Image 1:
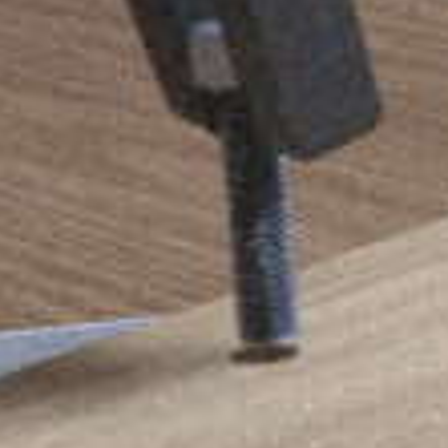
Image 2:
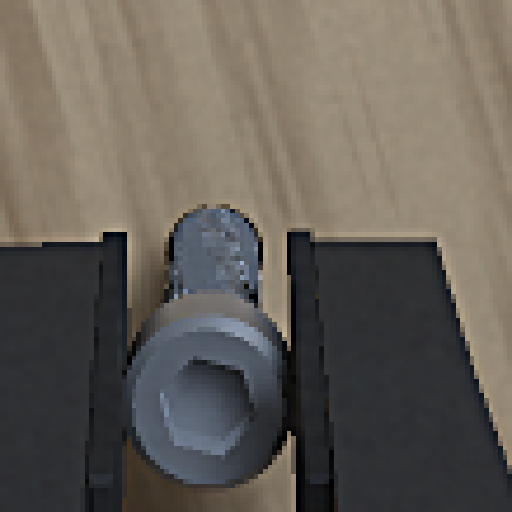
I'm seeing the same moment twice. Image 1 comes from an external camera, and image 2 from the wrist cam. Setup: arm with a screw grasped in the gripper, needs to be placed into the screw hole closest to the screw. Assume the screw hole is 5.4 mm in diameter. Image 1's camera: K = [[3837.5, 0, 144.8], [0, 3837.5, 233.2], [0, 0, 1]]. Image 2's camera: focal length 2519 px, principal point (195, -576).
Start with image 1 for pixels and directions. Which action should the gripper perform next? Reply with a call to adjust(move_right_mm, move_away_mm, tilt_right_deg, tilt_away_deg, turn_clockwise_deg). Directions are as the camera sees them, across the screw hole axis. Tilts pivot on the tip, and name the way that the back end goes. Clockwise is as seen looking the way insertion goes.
adjust(-0.5, -0.3, -1, -1, 0)
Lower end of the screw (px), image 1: (269, 338)
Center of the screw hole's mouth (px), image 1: (264, 354)
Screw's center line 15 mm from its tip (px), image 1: (251, 143)
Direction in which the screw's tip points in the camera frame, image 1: [0.09, 0.97, 0.23]
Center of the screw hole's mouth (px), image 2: (214, 255)
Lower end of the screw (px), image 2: (214, 251)
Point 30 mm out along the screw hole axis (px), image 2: (218, 475)
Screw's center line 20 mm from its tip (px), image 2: (209, 376)
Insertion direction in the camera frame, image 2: [0.00, 0.02, 1.00]
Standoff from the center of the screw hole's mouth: 1 mm
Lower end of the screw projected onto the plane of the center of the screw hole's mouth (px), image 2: (214, 245)
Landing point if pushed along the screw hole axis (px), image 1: (270, 353)
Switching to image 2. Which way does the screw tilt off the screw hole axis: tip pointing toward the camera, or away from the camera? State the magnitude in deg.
Away, 1.3 degrees
